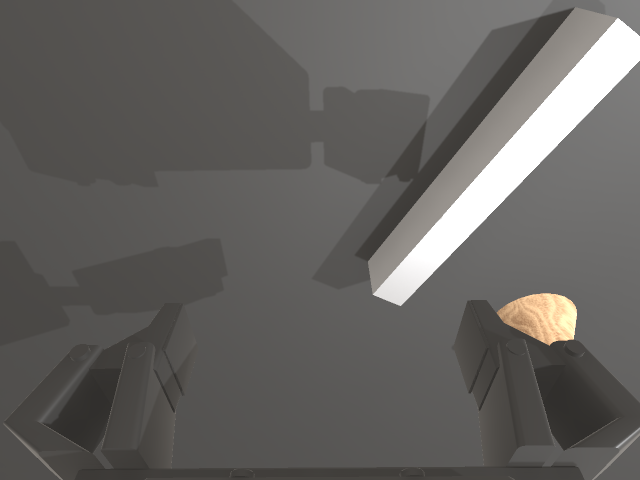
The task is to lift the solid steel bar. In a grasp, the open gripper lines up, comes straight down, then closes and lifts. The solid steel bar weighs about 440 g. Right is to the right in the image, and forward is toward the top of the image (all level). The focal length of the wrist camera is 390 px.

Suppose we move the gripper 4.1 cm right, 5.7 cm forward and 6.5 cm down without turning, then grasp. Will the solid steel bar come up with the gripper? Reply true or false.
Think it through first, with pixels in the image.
Open fingertips: (318, 84) and (555, 80)
Their height above the table: 1.3 cm
Way in: a finger hits the solid steel bar at (561, 122).
Answer: false

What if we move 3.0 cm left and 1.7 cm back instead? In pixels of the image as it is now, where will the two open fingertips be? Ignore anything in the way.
(114, 360) and (361, 358)

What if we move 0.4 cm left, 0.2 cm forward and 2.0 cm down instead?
(193, 279) and (433, 276)

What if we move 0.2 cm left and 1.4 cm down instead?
(196, 296) and (443, 293)

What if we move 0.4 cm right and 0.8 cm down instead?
(210, 307) and (464, 305)

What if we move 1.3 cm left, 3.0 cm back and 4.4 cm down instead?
(201, 295) and (389, 293)
